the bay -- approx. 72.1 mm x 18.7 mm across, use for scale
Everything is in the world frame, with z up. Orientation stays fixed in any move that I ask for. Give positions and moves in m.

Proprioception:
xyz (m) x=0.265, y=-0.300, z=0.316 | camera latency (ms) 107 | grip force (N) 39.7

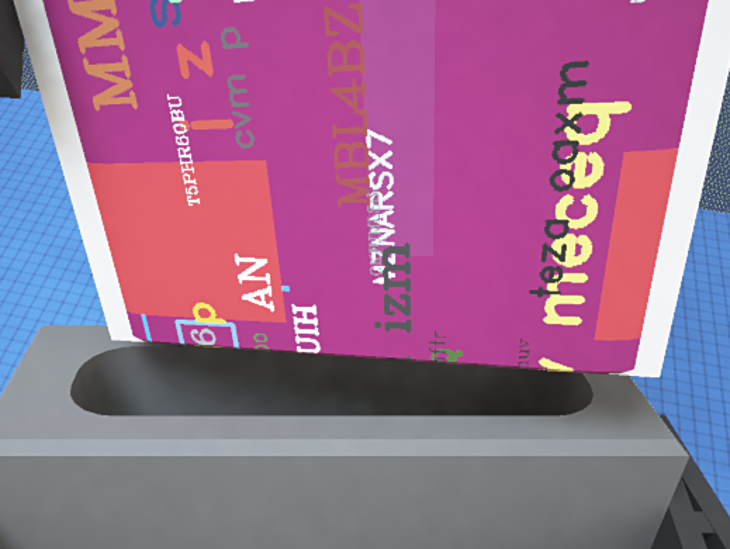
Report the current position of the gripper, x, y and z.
x=0.265, y=-0.300, z=0.316
